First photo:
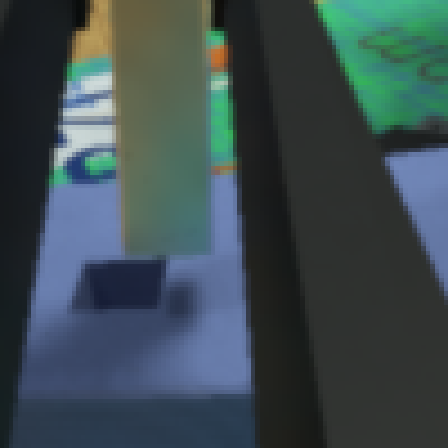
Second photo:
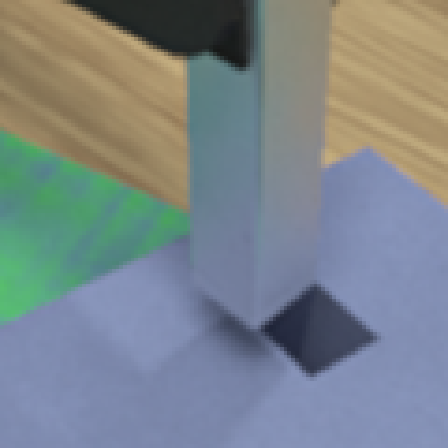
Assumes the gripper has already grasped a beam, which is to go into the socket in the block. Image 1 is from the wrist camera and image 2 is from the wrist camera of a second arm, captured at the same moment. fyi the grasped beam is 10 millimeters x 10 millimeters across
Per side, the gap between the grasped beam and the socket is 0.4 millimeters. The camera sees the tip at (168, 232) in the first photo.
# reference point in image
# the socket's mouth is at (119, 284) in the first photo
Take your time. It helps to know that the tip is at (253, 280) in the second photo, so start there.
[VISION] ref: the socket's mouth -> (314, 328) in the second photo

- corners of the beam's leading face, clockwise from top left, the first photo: (125, 209), (211, 207), (213, 255), (121, 257)
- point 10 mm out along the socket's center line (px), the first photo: (104, 217)
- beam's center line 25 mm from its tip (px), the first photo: (160, 39)
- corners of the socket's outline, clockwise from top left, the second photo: (248, 318), (316, 282), (380, 338), (311, 378)
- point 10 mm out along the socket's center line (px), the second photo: (327, 268)
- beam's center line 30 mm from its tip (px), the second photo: (256, 76)
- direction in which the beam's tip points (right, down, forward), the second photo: [0.11, 0.70, 0.71]
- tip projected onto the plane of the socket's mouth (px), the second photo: (243, 338)
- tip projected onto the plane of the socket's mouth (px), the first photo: (181, 297)
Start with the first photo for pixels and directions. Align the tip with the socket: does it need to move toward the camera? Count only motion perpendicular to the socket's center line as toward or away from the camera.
no
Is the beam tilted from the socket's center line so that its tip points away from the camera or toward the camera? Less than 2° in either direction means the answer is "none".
away
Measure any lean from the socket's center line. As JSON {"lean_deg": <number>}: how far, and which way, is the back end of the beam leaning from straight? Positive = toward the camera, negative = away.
{"lean_deg": 3}
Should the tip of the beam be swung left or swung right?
It should be swung right.
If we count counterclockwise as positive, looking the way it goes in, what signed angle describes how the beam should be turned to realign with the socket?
-6°
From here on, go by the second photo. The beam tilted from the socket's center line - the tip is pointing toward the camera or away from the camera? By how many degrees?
away, 5°
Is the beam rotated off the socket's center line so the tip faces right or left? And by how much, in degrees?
right, 6°
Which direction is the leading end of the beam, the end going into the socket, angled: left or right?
right
